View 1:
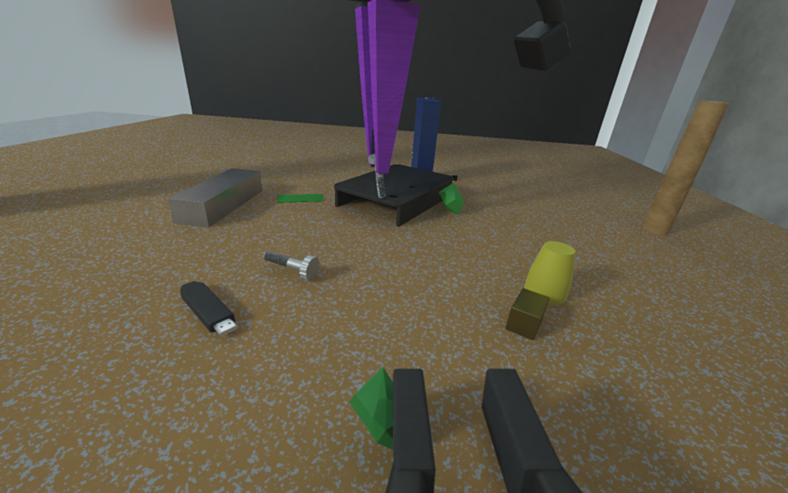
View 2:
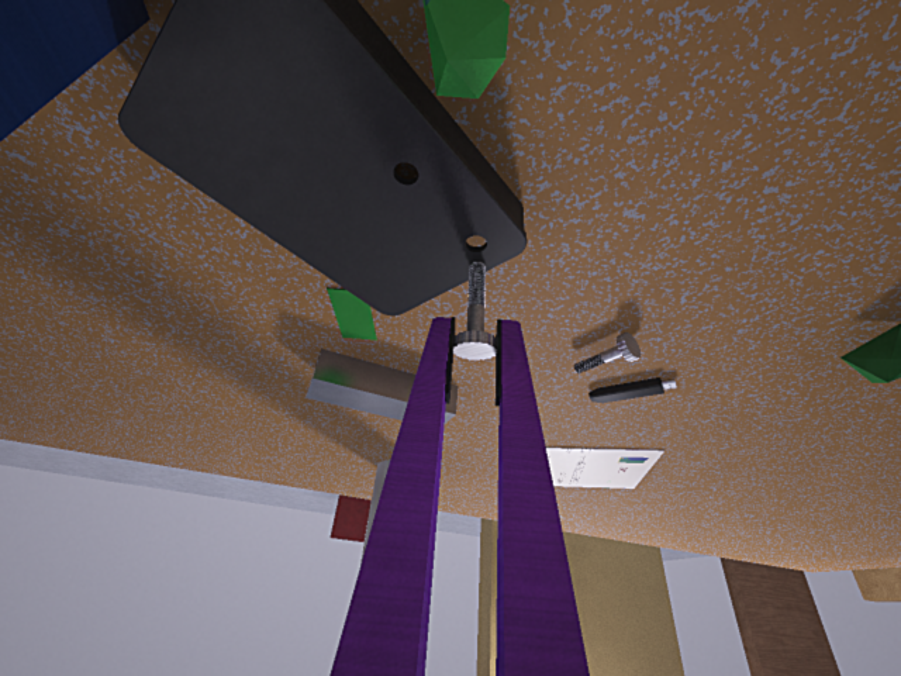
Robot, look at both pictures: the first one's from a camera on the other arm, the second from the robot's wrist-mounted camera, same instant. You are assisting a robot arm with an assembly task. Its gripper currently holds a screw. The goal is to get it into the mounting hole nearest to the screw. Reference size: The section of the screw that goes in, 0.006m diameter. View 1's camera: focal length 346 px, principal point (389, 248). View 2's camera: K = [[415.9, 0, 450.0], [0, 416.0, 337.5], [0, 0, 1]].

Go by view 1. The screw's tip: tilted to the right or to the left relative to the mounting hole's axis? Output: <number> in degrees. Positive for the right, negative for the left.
8.6
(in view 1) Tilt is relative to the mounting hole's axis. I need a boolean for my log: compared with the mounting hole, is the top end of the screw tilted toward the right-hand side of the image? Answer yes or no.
no
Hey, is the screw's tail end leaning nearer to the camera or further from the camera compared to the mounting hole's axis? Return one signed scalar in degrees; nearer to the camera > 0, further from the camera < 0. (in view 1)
3.6
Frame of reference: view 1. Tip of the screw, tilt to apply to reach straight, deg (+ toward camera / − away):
3.6°
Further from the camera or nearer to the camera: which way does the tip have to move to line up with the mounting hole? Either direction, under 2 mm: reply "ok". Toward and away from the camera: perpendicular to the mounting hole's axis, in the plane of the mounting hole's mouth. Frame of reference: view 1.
Further
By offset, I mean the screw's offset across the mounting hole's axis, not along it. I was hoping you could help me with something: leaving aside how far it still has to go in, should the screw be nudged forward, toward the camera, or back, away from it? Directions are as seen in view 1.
back
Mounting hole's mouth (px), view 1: (393, 196)
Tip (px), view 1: (381, 196)
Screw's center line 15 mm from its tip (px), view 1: (379, 178)
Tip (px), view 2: (477, 266)
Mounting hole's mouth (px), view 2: (476, 244)
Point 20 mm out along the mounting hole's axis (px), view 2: (473, 289)
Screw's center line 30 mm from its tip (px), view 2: (475, 343)
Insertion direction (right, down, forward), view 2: [0.07, -0.82, 0.56]
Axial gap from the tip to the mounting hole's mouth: 1 mm
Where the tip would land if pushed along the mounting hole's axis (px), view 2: (477, 265)
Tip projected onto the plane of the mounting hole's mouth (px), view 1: (381, 197)
